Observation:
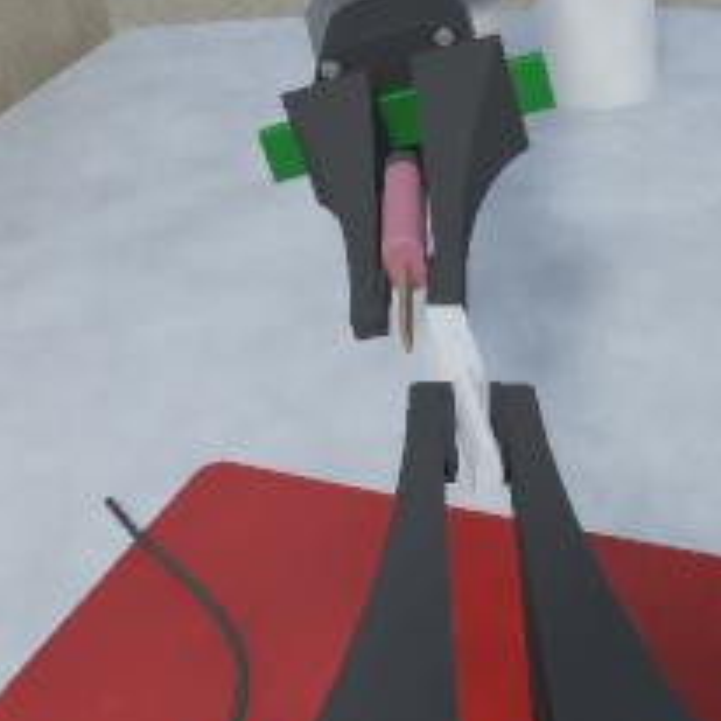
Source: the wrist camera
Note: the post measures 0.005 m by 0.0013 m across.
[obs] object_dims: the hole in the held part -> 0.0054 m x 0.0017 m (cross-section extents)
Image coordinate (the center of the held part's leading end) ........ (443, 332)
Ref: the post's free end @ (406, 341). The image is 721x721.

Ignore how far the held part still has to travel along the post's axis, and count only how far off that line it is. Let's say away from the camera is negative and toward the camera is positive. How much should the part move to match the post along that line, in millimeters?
-3.3 mm

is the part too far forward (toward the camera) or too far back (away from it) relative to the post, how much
too far forward, 3.3 mm

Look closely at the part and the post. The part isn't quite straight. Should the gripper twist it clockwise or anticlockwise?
anticlockwise

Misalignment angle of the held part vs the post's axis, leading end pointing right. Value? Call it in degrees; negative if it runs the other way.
-5

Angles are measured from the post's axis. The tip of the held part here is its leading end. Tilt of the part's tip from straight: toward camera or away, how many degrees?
Away, 5°

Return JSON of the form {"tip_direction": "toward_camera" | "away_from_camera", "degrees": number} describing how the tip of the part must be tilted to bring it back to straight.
{"tip_direction": "toward_camera", "degrees": 5}
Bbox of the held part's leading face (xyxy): [424, 305, 462, 358]
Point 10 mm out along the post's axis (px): (406, 369)
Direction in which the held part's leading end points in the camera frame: [-0.08, -0.42, 0.91]
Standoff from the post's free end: 3.1 mm
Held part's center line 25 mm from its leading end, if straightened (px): (448, 406)
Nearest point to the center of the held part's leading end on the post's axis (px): (406, 349)
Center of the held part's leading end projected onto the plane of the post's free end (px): (442, 324)
